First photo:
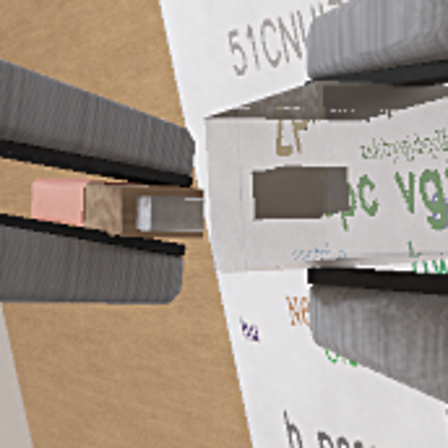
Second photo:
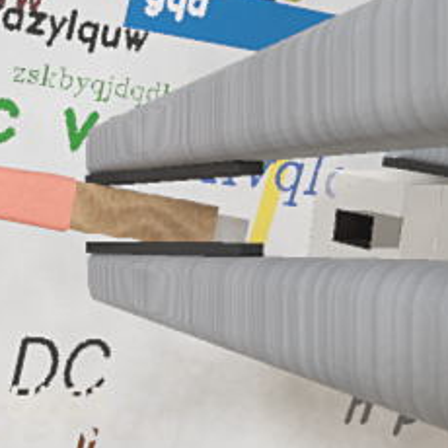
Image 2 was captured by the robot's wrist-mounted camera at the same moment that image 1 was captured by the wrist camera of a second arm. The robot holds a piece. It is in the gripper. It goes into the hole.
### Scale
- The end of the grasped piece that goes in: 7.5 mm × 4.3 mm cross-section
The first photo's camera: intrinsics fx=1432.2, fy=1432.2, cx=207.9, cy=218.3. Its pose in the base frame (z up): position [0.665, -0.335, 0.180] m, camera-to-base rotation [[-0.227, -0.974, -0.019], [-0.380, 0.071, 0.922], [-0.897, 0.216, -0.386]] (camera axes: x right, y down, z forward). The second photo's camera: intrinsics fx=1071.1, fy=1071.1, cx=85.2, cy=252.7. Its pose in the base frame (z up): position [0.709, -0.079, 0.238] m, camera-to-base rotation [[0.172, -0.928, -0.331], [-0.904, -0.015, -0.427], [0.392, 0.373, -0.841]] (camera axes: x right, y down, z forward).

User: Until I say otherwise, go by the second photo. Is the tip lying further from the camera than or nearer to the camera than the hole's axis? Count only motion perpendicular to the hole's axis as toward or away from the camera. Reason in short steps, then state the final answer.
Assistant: The second photo: tip at (234, 231), hole at (352, 229)
The first photo: tip at (177, 214), hole at (286, 194)
Let g be the gap along the axis, d the offset away from the second photo's camera, and s the offset downward in the second photo
s ≈ 0.2 mm
In the second photo it looks 16.8 mm out along the axis: 0.72 g + 0.69 d = 16.8
In the first photo it looks 14.0 mm out along the axis: 0.52 g - 0.81 d + 0.29 s = 14.0
Solving: g = 24.7 mm, d = -1.4 mm
So: Nearer
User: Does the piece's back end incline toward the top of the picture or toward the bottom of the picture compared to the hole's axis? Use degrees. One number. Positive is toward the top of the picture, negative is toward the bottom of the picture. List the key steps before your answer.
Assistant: Tip at (234, 231)
30 mm back along its center line: (44, 199)
If it were straight, that would be at (53, 233)
The difference has a component of 33.9 px toward the top of the picture
At about 7.48 px/mm, that's 33.9 / 7.48 = 4.5 mm
Its back end leans asin(4.5 / 30) = 9° that way, so its tip points toward the bottom of the picture
So: 9
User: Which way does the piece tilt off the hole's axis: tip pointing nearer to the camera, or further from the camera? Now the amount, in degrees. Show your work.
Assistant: If it were straight, the piece would be seen about 52° from end-on
It's seen about 60° from end-on
Its back end leans 60 - 52 = 8° further from the camera, so its tip points nearer to the camera
So: Nearer, 8 deg
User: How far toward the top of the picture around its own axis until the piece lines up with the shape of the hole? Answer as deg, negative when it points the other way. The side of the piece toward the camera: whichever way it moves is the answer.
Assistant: -2
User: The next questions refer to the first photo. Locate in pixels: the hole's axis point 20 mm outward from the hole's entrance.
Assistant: (205, 211)
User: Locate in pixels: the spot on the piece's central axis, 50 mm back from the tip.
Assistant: (82, 202)
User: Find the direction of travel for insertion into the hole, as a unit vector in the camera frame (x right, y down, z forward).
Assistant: [0.46, -0.09, -0.88]
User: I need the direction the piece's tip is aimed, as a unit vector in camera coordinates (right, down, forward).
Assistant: [0.32, 0.04, -0.95]
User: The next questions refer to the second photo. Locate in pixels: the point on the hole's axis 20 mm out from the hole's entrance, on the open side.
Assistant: (253, 230)
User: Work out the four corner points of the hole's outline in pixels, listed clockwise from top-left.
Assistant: (337, 210), (373, 217), (369, 248), (333, 239)
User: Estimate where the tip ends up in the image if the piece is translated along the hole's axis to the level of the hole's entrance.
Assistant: (359, 230)
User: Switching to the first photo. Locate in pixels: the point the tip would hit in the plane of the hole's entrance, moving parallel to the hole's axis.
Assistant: (275, 194)
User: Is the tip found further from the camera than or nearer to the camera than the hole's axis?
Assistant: Nearer
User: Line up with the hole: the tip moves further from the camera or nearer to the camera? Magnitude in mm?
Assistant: Further, 1.5 mm
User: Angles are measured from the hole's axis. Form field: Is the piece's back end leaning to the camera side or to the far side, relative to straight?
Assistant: The back end leans 10° to the far side.
